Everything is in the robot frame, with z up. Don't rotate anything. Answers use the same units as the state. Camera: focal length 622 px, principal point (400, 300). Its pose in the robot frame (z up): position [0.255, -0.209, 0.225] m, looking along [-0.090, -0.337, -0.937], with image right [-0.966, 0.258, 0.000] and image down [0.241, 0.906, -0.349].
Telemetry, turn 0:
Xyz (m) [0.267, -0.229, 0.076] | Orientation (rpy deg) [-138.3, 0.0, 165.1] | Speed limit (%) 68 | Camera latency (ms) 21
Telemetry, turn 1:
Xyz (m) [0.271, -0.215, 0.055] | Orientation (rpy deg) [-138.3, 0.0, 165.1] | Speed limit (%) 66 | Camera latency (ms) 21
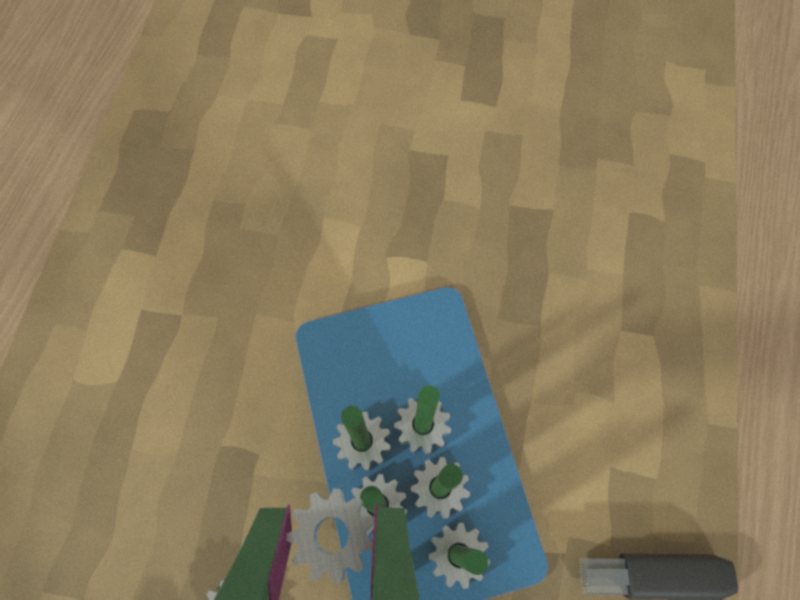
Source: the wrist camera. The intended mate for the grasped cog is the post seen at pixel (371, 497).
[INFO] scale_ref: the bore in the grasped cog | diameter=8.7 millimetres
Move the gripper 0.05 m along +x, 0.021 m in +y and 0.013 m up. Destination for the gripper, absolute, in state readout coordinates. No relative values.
[0.321, -0.194, 0.068]

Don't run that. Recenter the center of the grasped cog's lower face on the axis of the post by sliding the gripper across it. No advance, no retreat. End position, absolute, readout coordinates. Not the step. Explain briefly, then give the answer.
Now at [0.271, -0.215, 0.055]
Move by [-0.011, -0.007, 0.000]
x: 0.271 - 0.011 = 0.260
y: -0.215 - 0.007 = -0.222
z: 0.055 + 0.000 = 0.055
Answer: [0.260, -0.222, 0.055]

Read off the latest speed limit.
66%

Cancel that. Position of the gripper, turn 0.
[0.267, -0.229, 0.076]
